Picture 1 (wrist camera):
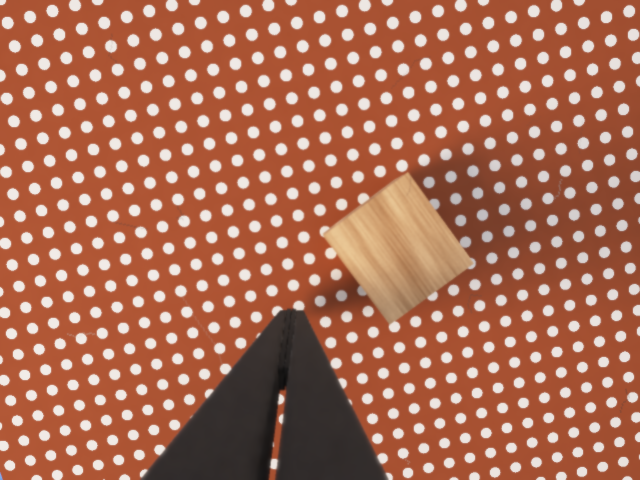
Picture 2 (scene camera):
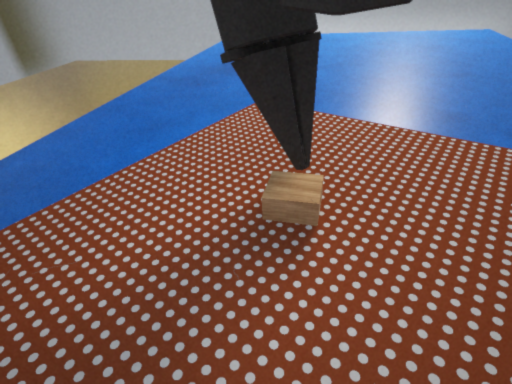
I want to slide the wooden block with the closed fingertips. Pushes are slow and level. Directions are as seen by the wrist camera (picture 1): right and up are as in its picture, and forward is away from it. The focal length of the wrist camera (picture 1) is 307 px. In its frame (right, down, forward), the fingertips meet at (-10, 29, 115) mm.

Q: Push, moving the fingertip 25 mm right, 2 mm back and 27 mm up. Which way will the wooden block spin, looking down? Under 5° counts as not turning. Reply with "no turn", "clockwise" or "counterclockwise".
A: clockwise
